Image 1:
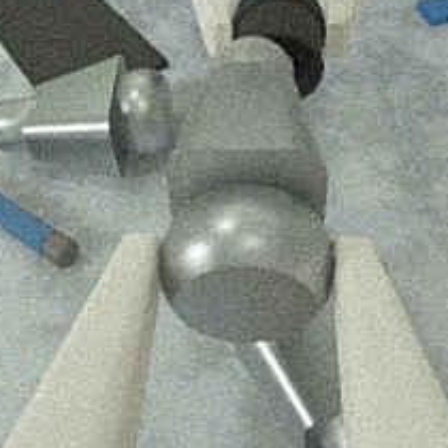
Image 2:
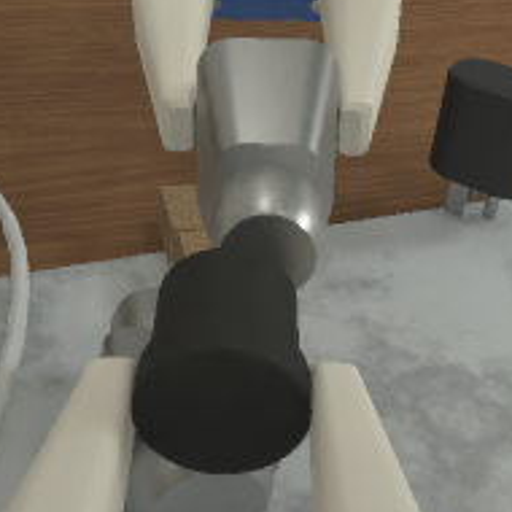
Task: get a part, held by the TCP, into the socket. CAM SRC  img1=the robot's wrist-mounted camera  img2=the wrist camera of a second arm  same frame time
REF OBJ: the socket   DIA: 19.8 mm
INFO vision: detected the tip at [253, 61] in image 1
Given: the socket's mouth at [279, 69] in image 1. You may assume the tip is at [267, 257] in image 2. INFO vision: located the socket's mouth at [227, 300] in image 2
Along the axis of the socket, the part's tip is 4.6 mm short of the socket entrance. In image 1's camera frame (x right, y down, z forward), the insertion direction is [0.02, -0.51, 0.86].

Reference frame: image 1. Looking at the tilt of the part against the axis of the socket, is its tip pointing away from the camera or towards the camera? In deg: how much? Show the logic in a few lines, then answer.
Tip at [253, 61]
50 mm back along its center line: [247, 235]
If it were straight, that would be at [246, 207]
The difference has a component of 30.1 px away from the camera
At about 3.85 px/mm, that's 30.1 / 3.85 = 7.8 mm
Its back end leans asin(7.8 / 50) = 9° that way, so its tip points towards the camera
Answer: 9° towards
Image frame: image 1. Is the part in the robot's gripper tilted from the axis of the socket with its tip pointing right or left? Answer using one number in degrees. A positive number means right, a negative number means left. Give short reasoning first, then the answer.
Tip at [253, 61]
50 mm back along its center line: [247, 235]
If it were straight, that would be at [246, 207]
The difference has a component of 1.6 px right
At about 5.28 px/mm, that's 1.6 / 5.28 = 0.3 mm
Its back end leans asin(0.3 / 50) = 0° that way
Answer: 0
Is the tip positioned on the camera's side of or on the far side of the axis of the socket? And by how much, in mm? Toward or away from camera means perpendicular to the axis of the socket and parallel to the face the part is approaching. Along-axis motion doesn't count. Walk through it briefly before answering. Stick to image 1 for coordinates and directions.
Image 1: tip at [253, 61], socket at [279, 69]
Image 2: tip at [267, 257], socket at [227, 300]
Let g be the gap along the axis, d the offset away from image 1's camera, and s the offset to the right in image 1
s ≈ -6.5 mm
In image 1 it looks -2.0 mm out along the axis: 0.55 g + 0.83 d + 0.03 s = -2.0
In image 2 it looks 7.3 mm out along the axis: 0.68 g - 0.74 d - 0.04 s = 7.3
Solving: g = 4.6 mm, d = -5.2 mm
Answer: 5.2 mm to the camera's side
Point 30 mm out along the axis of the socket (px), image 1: [279, 146]
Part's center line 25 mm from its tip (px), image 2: [266, 188]
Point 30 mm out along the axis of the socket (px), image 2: [233, 192]
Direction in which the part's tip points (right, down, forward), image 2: [-0.01, 0.36, -0.93]
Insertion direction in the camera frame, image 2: [-0.02, 0.51, -0.86]
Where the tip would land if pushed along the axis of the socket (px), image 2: [267, 275]
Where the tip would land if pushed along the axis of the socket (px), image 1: [253, 51]
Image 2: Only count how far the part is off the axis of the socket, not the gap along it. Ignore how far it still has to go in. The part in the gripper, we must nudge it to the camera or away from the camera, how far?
Away from the camera, 5.5 mm.
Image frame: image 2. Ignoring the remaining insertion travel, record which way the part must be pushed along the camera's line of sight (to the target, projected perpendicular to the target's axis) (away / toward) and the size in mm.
Away, 5.5 mm
